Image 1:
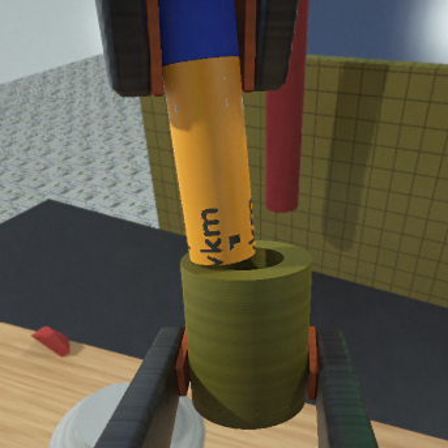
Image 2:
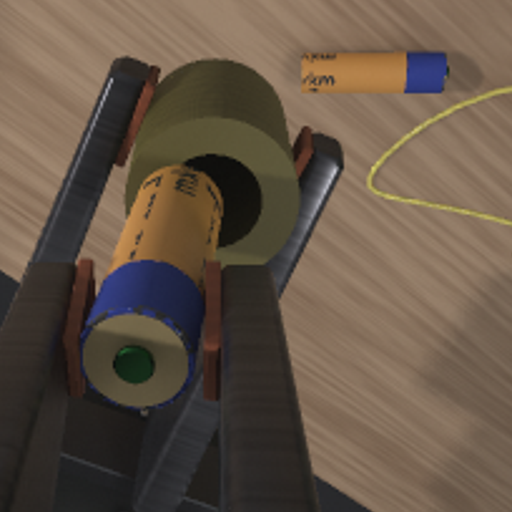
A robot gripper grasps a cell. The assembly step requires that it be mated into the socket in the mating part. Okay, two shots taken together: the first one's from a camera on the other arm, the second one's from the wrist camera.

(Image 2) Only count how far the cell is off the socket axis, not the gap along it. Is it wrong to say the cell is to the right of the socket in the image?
Yes
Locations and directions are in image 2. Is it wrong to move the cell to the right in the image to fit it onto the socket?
No
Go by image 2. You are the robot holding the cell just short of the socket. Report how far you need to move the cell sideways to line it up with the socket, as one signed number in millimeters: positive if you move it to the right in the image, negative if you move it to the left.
+5.2 mm
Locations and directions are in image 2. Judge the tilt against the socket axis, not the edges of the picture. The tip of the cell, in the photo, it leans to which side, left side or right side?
right
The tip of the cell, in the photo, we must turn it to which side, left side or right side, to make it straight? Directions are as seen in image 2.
left
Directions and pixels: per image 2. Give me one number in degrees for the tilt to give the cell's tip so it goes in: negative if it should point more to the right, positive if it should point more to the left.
+4°
